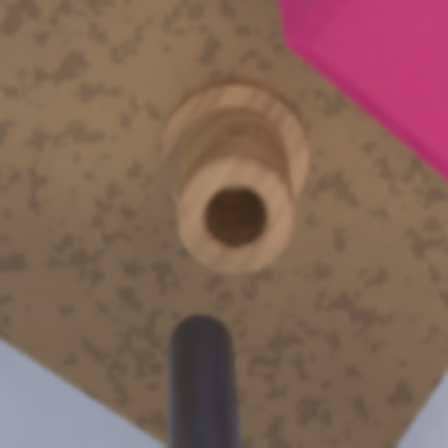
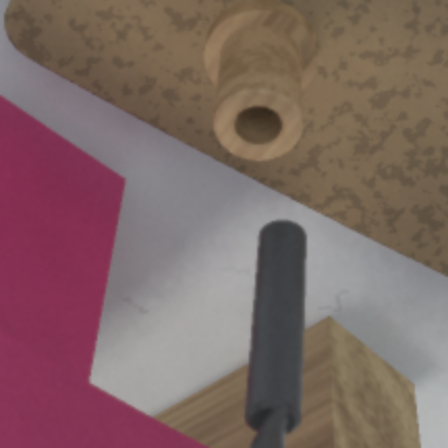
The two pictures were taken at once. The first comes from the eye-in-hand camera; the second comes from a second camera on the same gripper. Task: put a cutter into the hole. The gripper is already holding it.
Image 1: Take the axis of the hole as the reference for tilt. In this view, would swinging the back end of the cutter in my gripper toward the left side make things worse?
No
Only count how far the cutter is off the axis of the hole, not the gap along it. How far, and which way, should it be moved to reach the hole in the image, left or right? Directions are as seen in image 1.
3.0 mm right
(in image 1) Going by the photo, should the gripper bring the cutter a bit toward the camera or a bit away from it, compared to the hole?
A bit toward the camera, 1.4 mm.
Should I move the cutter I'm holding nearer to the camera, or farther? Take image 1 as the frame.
I should move it nearer.
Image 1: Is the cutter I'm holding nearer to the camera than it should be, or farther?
It's farther than it should be.
